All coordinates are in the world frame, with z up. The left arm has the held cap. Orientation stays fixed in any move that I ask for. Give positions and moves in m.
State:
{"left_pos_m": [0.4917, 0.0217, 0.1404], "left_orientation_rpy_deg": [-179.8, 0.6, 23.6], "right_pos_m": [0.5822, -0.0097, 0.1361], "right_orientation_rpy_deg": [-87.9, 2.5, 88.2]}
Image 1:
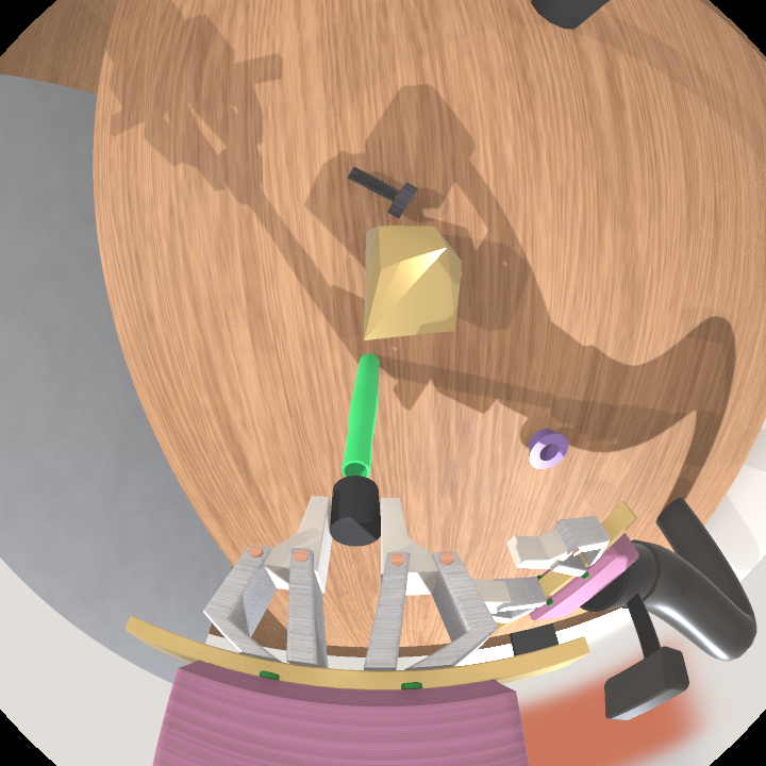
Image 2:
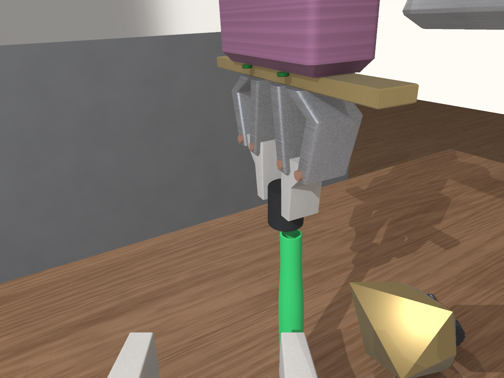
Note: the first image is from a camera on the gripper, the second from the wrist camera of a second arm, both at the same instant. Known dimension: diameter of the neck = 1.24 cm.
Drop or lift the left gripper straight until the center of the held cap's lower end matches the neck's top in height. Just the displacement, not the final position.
[0.0000, 0.0000, -0.0084]
